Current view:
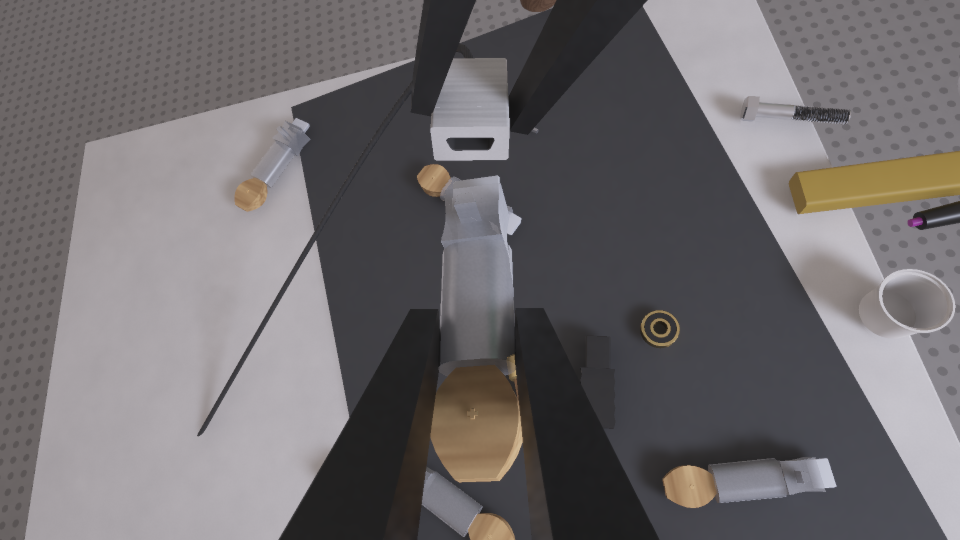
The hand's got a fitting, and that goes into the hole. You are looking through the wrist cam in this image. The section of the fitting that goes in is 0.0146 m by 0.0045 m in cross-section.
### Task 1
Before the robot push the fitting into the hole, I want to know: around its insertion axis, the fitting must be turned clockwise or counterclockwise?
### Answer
Clockwise
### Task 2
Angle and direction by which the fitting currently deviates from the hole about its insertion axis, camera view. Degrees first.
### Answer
11.0° counterclockwise
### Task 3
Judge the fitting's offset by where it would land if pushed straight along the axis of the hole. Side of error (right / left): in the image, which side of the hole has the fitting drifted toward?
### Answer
Right
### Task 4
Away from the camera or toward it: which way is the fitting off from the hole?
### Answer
toward
